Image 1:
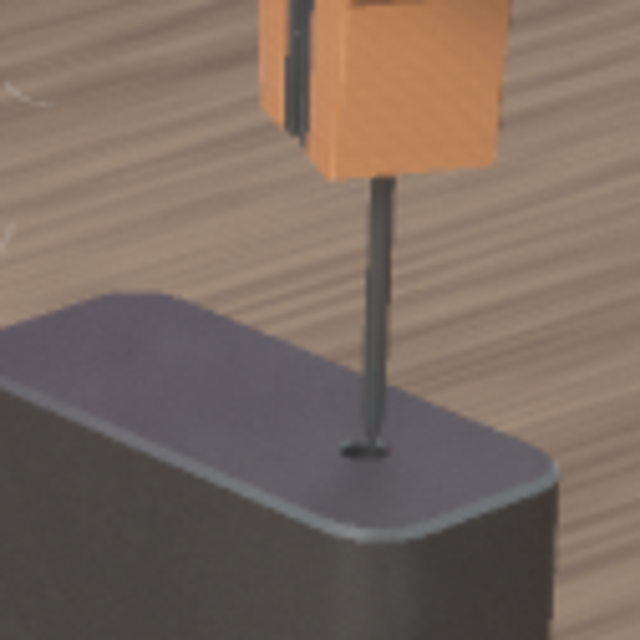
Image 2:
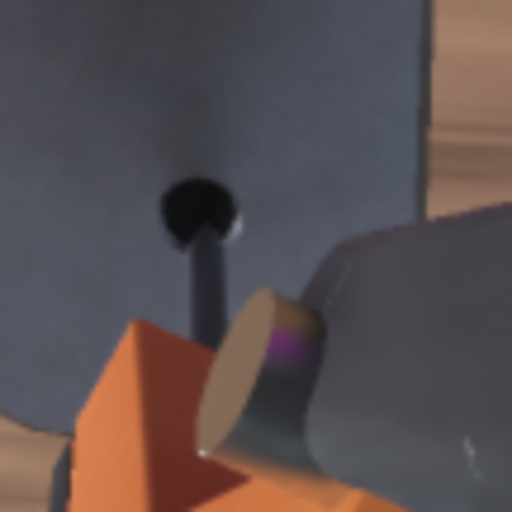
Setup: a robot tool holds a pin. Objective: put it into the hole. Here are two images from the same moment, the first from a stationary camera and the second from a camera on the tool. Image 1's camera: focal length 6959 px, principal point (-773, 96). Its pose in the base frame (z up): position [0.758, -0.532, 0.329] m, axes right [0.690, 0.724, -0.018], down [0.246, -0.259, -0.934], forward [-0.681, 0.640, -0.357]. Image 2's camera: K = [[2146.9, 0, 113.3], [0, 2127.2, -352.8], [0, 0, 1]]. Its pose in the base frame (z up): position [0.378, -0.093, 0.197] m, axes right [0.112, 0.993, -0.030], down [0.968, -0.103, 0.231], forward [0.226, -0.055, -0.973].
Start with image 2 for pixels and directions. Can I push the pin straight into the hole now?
Yes. It's lined up and straight, so push it straight in.
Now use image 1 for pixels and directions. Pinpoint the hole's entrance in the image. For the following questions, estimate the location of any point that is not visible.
(364, 449)
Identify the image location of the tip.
(371, 448)
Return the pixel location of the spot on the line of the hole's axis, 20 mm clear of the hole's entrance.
(374, 227)
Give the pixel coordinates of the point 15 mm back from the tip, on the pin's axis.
(378, 282)
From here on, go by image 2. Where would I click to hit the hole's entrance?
(199, 216)
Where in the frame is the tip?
(206, 224)
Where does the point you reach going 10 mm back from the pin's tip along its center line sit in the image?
(208, 324)
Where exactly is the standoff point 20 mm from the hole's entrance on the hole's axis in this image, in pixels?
(203, 434)
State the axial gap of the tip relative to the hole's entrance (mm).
0
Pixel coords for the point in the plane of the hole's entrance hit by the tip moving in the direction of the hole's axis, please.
(206, 222)
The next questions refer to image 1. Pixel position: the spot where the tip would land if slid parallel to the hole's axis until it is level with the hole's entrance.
(371, 449)
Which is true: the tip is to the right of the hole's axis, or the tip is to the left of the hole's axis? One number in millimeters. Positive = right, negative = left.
1
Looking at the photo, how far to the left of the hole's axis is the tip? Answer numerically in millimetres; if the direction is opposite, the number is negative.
-1
